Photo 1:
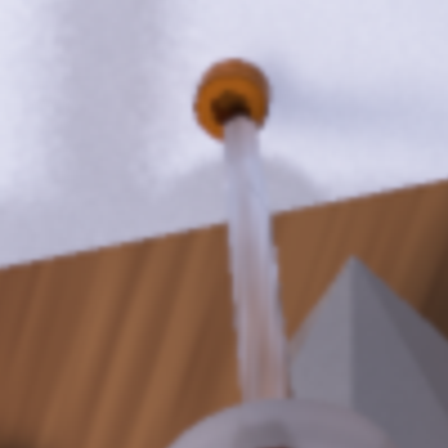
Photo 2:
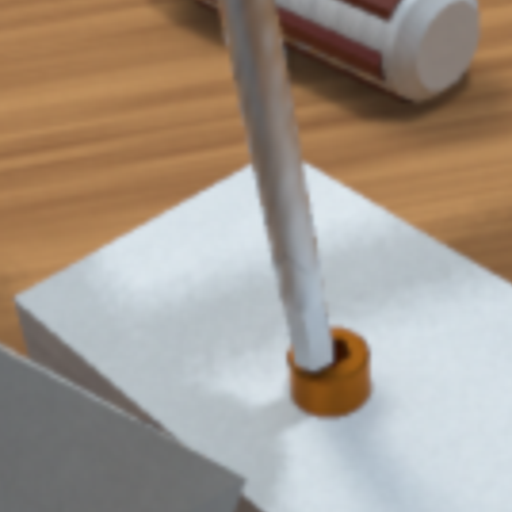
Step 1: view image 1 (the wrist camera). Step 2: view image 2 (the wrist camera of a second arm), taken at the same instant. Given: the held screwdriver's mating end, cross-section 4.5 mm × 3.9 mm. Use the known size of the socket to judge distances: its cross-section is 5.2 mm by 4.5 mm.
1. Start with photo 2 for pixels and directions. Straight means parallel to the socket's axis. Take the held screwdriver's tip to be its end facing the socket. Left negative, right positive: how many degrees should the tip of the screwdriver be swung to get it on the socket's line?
-4°
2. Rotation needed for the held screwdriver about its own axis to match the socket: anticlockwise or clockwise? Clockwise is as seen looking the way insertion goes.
anticlockwise
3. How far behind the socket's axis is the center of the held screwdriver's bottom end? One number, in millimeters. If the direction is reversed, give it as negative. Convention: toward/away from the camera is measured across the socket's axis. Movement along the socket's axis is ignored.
-2.0
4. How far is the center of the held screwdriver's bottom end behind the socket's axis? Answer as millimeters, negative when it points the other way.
-2.0
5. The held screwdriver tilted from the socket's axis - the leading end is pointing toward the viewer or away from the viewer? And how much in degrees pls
away, 9°
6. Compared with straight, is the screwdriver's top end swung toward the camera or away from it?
The top end is swung toward the camera.
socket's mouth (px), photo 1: (230, 109)
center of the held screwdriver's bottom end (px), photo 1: (240, 132)
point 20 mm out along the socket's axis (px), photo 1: (216, 178)
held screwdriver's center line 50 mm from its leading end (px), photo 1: (268, 411)
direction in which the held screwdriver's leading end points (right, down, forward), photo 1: [-0.12, -0.41, 0.90]
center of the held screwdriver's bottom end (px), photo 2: (314, 355)
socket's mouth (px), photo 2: (328, 351)
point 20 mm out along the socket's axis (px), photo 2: (315, 199)
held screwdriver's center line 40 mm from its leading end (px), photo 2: (258, 62)
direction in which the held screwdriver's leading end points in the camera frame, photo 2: [0.13, 0.67, 0.73]
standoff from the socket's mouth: 1.5 mm
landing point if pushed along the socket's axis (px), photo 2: (315, 366)
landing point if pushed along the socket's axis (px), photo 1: (241, 127)
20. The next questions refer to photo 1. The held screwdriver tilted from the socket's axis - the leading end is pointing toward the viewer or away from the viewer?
toward
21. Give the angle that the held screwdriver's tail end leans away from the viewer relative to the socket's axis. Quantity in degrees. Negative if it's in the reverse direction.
+6
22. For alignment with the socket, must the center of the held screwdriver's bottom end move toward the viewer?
yes
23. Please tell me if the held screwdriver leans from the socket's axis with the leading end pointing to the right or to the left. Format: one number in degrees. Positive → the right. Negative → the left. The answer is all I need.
-8
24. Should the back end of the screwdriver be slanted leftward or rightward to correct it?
It should be slanted leftward.
